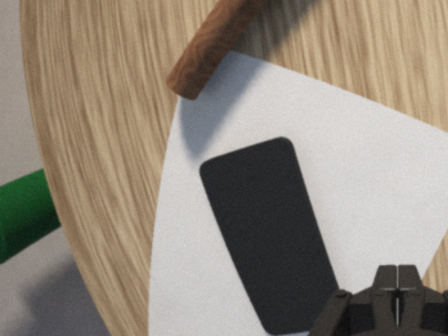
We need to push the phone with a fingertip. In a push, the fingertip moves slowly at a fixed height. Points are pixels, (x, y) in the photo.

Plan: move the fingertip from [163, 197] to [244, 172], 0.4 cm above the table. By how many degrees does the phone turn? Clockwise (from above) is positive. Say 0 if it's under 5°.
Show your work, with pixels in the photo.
In the photo, it goes mostly right.
The center of mass is at [274, 247].
The push's line passes above the center of mass.
Pushing right, above the center of mass, turns it clockwise.
Answer: 24
